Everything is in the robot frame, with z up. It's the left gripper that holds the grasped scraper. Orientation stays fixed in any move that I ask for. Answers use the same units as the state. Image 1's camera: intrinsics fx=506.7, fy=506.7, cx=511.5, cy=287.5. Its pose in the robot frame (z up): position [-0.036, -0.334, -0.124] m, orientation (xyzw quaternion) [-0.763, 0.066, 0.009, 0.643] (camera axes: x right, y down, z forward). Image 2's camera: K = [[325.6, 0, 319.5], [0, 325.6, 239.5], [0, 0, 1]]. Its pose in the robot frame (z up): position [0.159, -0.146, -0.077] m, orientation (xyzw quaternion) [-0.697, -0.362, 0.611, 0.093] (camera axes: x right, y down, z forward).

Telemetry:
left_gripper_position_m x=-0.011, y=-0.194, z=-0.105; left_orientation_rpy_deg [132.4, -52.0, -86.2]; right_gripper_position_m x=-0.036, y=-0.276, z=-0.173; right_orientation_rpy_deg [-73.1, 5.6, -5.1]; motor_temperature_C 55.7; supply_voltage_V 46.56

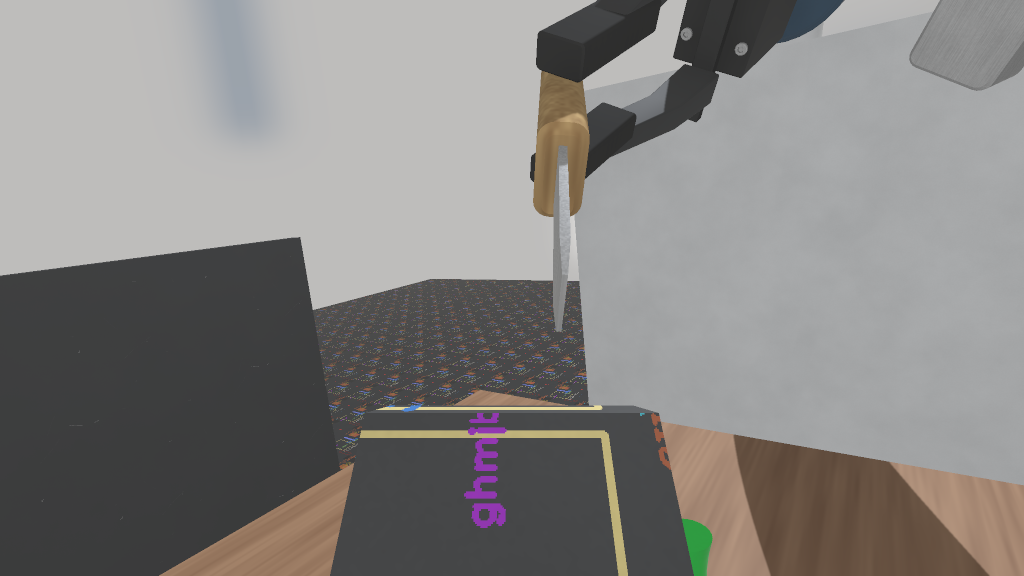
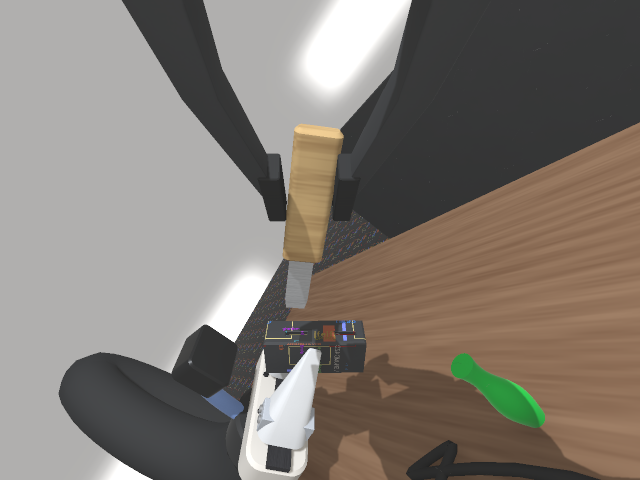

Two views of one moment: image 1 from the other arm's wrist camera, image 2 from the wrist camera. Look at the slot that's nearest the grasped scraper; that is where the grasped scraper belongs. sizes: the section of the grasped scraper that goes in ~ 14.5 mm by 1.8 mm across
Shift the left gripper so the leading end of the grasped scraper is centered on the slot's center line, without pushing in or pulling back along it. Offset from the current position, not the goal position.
x=-0.006, y=0.000, z=0.001
